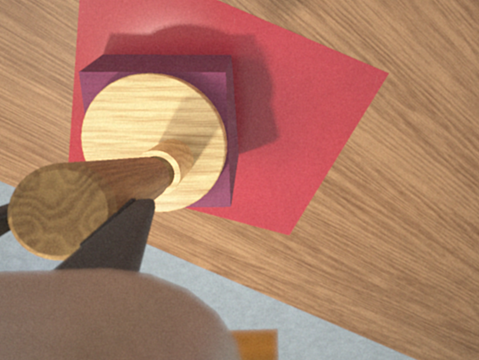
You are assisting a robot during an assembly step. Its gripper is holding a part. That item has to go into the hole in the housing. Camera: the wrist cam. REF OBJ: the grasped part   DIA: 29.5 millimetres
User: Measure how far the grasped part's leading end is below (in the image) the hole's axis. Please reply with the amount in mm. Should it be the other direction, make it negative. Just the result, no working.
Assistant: -9.9
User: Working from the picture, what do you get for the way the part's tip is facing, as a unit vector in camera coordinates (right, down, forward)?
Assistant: [-0.21, 0.01, 0.98]
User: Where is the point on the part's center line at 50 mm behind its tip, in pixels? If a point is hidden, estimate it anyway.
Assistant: (129, 185)
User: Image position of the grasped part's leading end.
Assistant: (147, 178)
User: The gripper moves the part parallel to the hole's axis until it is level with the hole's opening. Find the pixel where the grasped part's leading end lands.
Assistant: (167, 161)
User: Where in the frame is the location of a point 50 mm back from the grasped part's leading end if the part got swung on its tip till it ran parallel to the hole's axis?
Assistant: (112, 206)
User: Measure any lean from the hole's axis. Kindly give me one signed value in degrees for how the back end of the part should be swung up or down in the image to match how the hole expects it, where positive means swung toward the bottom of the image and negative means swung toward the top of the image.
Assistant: +13°
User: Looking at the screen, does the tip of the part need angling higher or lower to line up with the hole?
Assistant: Higher
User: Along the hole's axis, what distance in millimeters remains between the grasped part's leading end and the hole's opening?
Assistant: 42.8 mm
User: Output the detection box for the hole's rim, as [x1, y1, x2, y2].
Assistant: [138, 156, 174, 190]
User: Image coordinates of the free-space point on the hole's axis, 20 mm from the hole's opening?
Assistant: (147, 181)
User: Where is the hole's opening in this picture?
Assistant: (156, 173)
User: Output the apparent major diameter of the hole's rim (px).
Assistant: 37 px
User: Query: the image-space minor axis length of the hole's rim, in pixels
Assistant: 34 px
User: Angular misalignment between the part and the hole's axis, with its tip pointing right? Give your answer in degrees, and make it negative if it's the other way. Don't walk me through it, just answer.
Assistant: -10
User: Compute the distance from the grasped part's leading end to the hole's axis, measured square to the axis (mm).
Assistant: 13.7 mm
